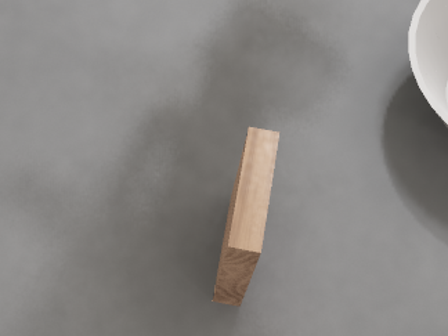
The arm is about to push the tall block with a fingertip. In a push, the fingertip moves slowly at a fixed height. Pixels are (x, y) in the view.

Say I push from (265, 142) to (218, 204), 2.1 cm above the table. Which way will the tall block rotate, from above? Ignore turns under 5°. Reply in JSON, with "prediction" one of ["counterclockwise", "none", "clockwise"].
{"prediction": "counterclockwise"}
